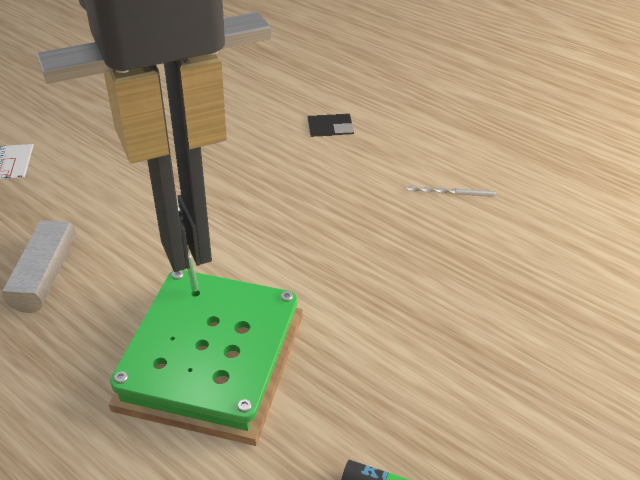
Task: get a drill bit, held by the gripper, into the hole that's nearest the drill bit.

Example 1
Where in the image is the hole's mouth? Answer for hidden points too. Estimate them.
(195, 293)
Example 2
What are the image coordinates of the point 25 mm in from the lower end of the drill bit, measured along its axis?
(188, 257)
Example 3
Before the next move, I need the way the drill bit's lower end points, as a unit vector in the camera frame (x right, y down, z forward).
[0.02, 0.69, 0.72]
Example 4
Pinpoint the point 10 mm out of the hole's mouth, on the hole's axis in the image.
(193, 280)
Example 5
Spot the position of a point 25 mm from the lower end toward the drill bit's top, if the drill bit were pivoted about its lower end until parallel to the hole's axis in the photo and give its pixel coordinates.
(189, 256)
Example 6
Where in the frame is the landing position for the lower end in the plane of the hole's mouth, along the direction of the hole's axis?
(195, 294)
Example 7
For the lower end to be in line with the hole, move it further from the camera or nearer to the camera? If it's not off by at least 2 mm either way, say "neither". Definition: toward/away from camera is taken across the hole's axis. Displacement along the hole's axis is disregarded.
neither
